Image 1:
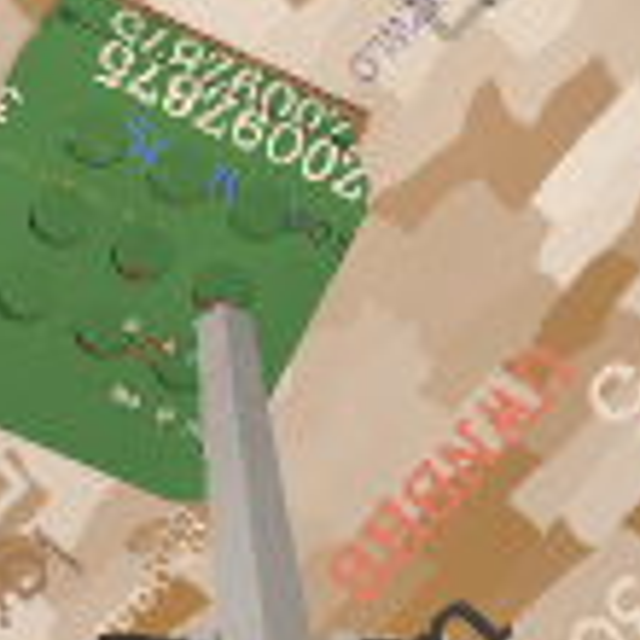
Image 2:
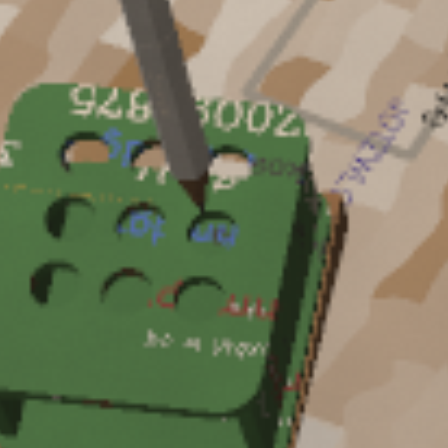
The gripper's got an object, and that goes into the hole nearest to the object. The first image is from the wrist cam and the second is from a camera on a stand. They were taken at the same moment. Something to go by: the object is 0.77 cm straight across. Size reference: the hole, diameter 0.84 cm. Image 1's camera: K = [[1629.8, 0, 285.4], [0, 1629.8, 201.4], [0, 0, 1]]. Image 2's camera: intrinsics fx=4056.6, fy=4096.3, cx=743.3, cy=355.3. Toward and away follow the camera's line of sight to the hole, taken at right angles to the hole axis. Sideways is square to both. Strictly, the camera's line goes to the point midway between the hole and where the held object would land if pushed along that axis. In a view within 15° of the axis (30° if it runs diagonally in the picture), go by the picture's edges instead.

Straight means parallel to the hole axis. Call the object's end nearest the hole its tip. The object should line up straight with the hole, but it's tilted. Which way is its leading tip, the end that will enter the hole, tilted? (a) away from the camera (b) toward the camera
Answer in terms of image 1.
a

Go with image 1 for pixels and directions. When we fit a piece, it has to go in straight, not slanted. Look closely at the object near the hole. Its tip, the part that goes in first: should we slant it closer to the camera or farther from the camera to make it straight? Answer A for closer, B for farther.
A

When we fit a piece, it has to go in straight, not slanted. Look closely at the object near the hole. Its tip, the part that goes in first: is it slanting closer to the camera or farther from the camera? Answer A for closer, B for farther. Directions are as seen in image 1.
B

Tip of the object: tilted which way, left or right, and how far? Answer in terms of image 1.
2° to the left

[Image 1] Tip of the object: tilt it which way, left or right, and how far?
2° to the right
